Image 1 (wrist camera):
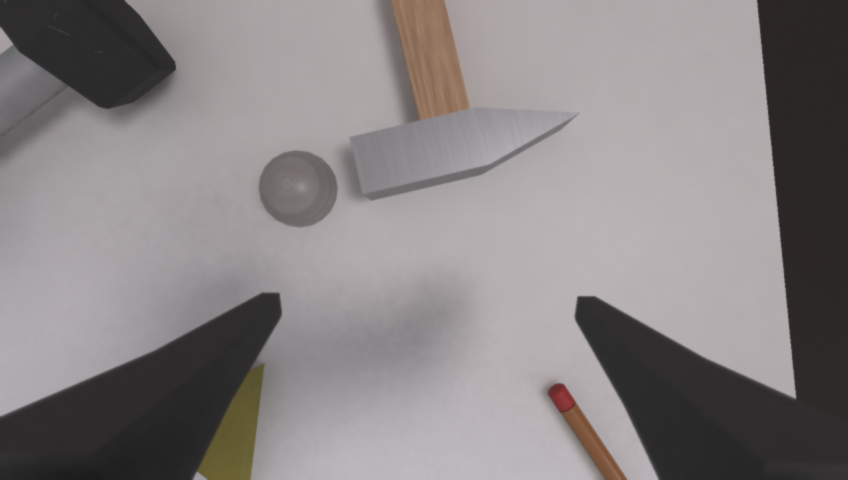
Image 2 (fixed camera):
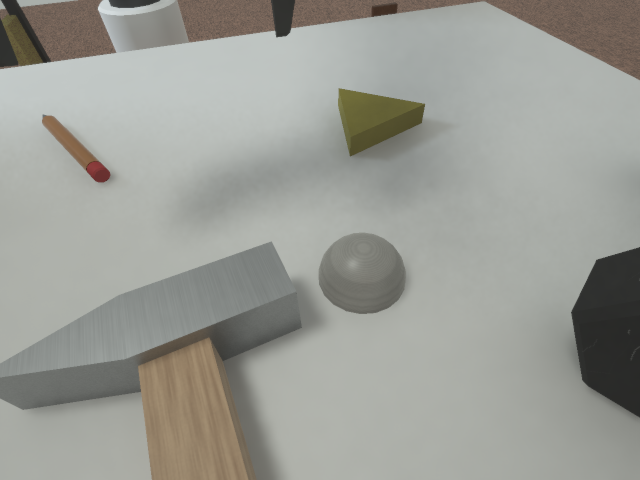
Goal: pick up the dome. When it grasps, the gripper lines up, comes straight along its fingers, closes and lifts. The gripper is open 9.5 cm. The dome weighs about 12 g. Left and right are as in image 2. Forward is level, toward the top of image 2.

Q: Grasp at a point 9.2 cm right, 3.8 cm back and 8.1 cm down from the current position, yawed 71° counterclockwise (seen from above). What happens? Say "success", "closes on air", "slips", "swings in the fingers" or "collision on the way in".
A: slips
